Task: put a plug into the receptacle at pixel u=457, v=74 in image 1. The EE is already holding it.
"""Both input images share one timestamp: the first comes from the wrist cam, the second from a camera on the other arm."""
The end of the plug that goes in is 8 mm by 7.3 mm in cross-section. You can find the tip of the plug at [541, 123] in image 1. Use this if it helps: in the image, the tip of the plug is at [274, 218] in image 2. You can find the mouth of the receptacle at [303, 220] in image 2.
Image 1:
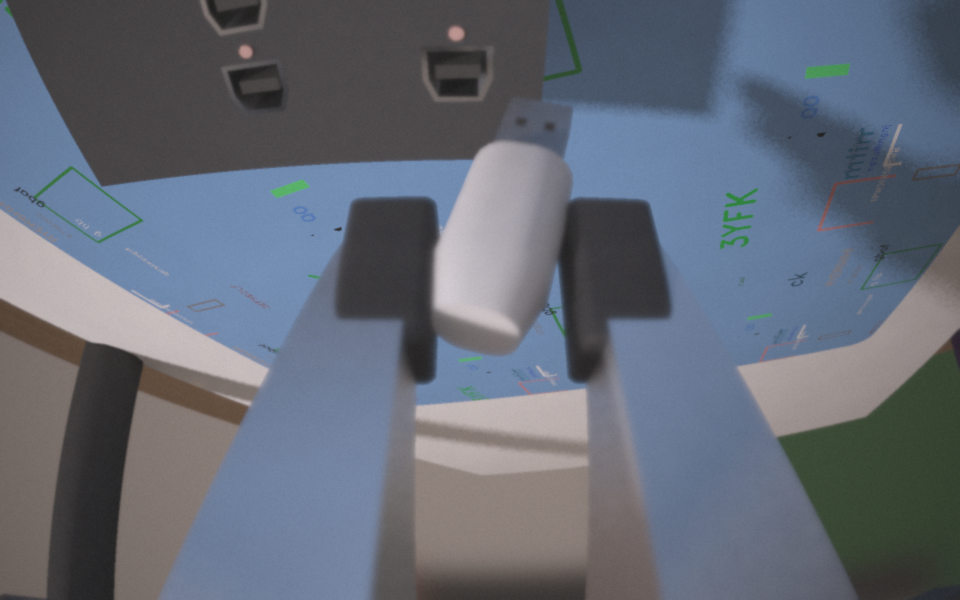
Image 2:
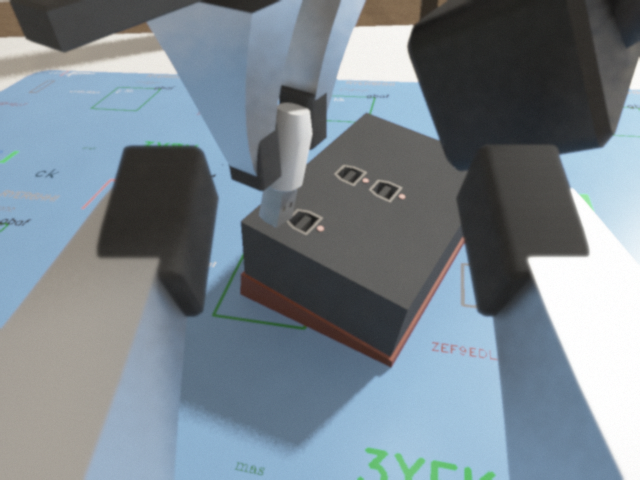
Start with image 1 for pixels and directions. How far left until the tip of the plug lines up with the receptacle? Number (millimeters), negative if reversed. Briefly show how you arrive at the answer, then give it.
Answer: Tip at [541, 123], receptacle at [457, 74]
Gap along the axis ≈ 7.8 mm
Pushed straight in, it lands at [536, 93]
Its miss has a component of 77.4 px right
Scale that way ≈ 7.01 px/mm
Offset = 77.4 / 7.01 = 11.0 mm
Final answer: 11.0
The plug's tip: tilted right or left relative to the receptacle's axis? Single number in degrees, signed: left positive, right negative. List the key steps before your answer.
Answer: Tip at [541, 123]
30 mm back along its center line: [484, 301]
If it were straight, that would be at [566, 308]
The difference has a component of 82.3 px left
At about 10.64 px/mm, that's 82.3 / 10.64 = 7.7 mm
Its back end leans asin(7.7 / 30) = 15° that way, so its tip points right
Final answer: -15
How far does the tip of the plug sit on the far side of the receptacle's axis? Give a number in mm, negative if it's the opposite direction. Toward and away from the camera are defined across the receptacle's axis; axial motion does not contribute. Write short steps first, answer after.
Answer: Image 1: tip at [541, 123], receptacle at [457, 74]
Image 2: tip at [274, 218], receptacle at [303, 220]
Let g be the gap along the axis, d the offset away from image 1's camera, and s the offset to the right in image 1
s ≈ 11.0 mm
In image 1 it looks 5.6 mm out along the axis: 0.48 g + 0.86 d - 0.14 s = 5.6
In image 2 it looks 0.2 mm out along the axis: 0.72 g + 0.32 d - 0.61 s = 0.2
Solving: g = 7.9 mm, d = 3.9 mm
Final answer: 3.9
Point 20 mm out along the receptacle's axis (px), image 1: [451, 160]
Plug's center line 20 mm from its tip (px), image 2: [284, 156]
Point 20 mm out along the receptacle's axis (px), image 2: [306, 170]
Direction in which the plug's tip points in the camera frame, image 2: [-0.20, 0.82, 0.53]
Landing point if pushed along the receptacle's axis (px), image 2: [274, 236]
